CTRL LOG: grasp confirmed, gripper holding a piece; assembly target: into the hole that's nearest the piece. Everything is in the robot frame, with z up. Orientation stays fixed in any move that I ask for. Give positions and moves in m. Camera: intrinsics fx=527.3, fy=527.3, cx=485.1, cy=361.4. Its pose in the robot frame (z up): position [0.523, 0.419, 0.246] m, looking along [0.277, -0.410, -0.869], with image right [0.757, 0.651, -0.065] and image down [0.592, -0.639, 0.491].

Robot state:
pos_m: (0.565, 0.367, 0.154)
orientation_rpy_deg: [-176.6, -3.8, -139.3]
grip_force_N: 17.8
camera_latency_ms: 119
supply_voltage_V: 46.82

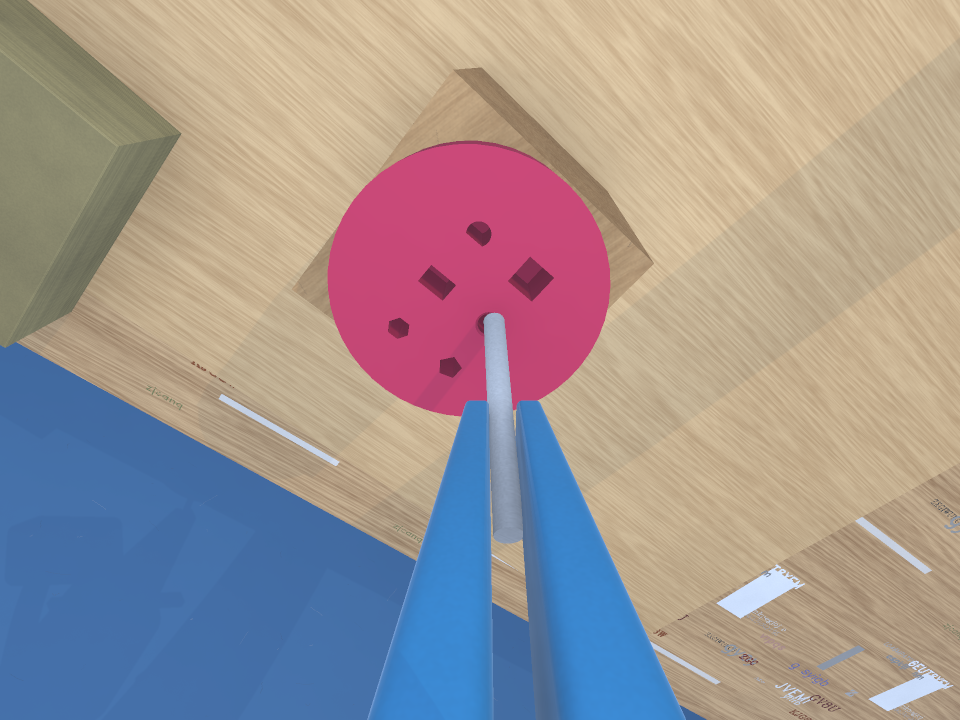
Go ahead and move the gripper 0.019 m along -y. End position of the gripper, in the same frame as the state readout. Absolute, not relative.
(0.565, 0.348, 0.154)

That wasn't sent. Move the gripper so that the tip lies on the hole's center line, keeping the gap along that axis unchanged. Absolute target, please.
(0.565, 0.365, 0.154)
